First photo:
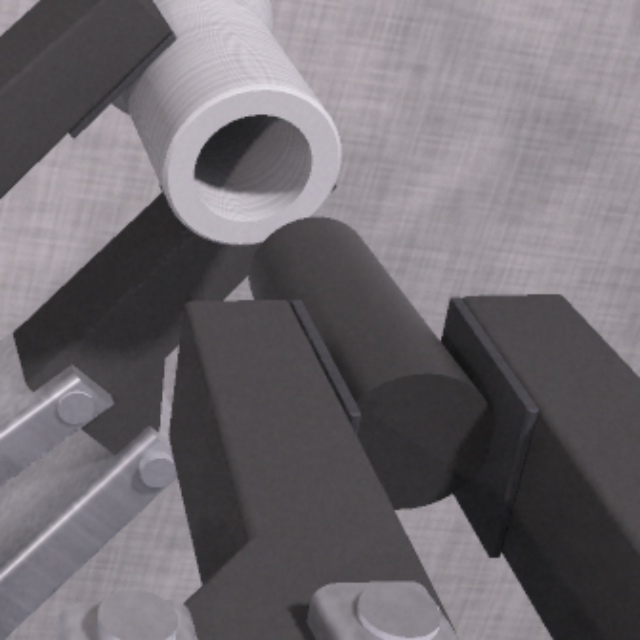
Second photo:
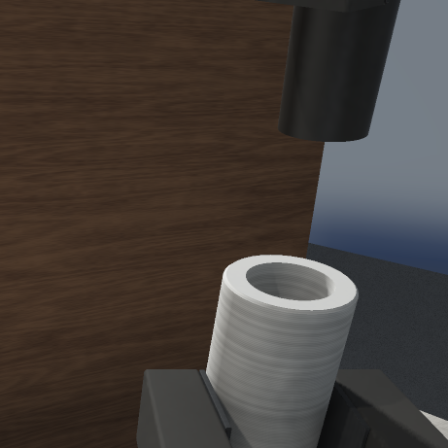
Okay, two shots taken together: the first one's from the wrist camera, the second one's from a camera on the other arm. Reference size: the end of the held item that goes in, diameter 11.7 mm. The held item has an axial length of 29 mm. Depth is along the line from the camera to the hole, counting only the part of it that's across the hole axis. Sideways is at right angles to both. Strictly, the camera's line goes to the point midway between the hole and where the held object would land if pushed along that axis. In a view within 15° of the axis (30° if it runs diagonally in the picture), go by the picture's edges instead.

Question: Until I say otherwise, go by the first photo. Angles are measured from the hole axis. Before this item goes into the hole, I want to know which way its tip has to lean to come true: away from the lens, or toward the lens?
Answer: Toward the lens
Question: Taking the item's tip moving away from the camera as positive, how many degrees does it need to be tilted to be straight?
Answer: -2°
